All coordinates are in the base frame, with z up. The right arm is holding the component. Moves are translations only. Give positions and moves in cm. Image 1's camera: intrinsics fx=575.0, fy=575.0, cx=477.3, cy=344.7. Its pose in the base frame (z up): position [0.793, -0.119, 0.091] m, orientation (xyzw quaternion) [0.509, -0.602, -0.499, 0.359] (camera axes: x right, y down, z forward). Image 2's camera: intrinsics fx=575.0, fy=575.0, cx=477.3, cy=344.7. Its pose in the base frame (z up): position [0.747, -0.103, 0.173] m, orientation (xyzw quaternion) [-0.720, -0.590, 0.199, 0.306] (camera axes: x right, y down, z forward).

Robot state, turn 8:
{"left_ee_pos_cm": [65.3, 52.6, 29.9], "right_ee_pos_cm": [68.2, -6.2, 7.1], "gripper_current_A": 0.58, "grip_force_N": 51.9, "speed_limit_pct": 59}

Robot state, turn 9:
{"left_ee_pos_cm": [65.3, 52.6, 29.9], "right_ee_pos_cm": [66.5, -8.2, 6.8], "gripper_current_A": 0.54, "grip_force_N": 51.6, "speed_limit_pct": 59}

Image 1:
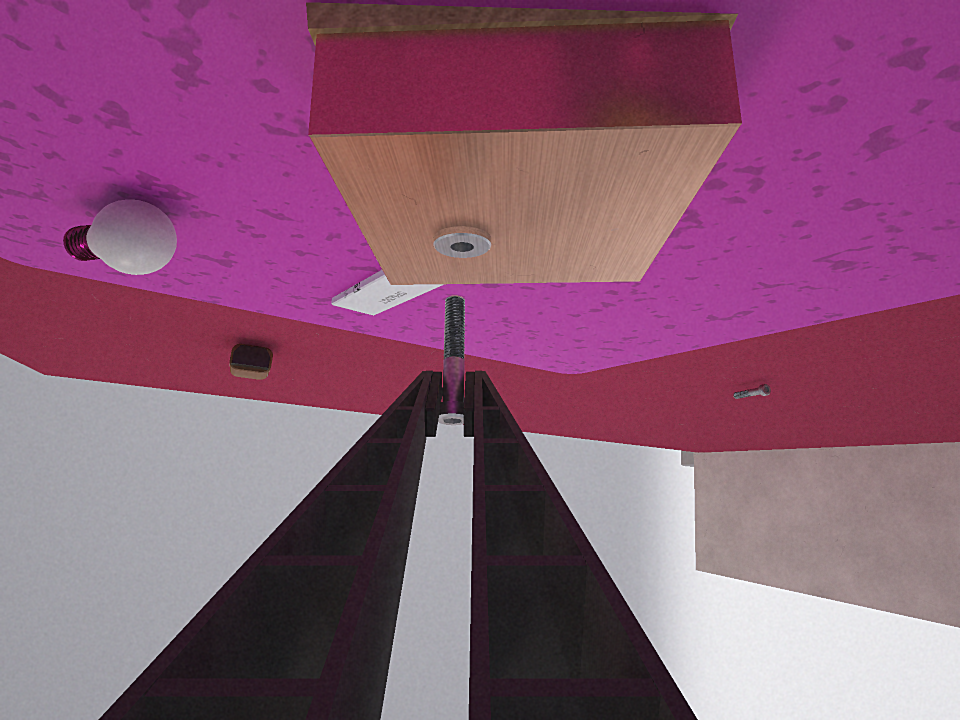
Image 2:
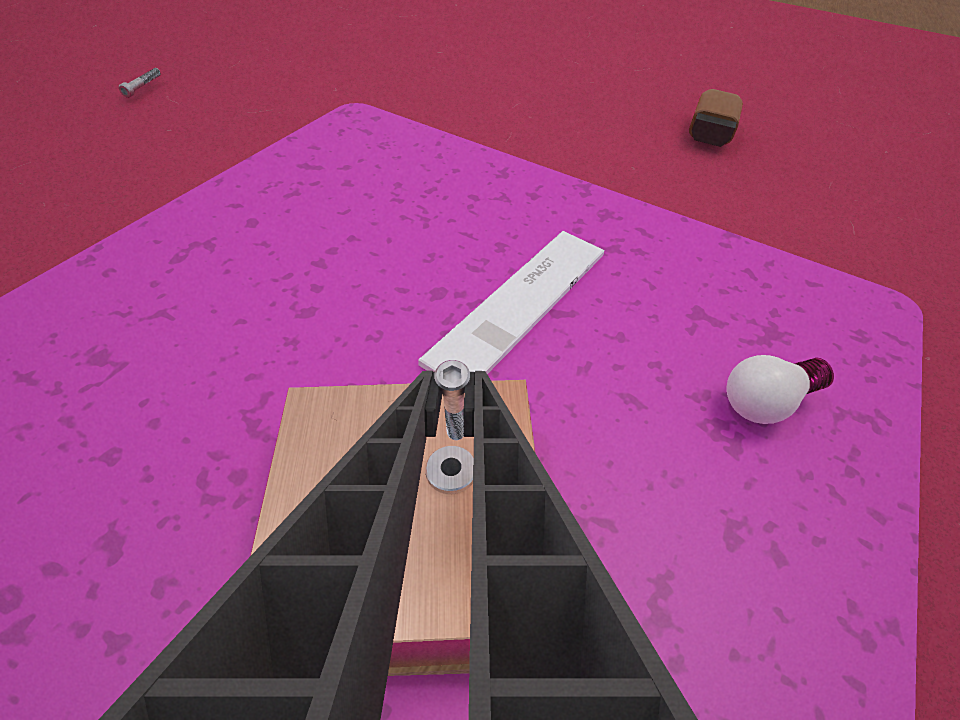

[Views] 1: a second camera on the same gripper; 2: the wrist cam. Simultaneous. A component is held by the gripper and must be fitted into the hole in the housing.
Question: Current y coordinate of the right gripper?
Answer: -8.2 cm
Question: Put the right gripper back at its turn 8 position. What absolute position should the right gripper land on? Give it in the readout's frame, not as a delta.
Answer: [68.2, -6.2, 7.1]
